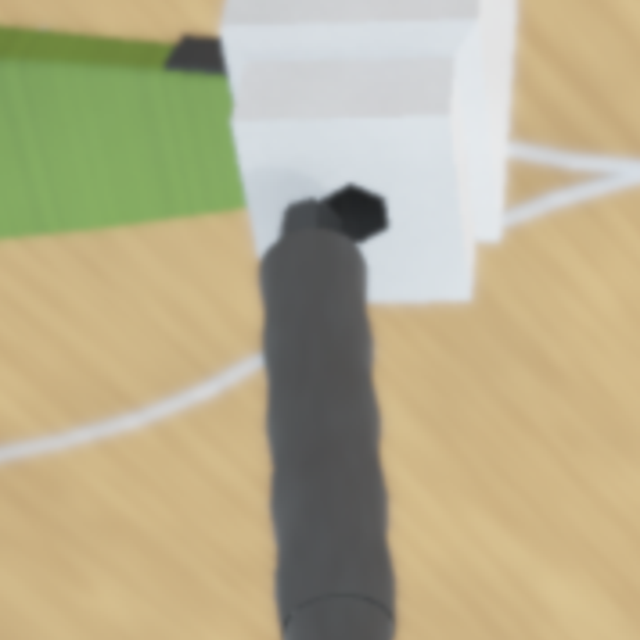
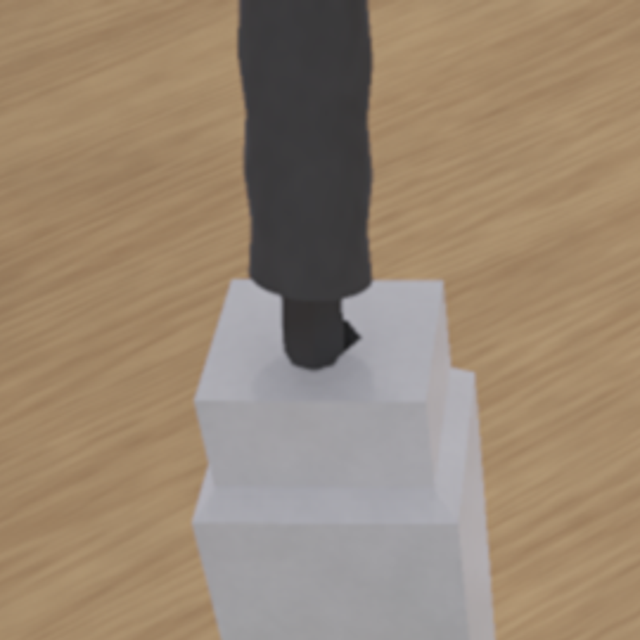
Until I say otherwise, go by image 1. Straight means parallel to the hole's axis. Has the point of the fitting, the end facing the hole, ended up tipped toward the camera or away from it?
Toward the camera

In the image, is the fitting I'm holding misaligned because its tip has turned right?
No

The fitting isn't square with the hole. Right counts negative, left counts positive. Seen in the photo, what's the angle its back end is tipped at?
-9°

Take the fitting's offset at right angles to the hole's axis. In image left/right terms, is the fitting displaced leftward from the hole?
Yes

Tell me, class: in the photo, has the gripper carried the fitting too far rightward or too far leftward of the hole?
It has carried it too far leftward.

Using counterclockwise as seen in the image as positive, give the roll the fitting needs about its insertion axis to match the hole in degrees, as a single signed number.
18

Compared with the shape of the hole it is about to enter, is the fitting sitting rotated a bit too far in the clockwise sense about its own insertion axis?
Yes

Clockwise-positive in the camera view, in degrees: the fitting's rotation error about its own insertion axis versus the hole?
18°
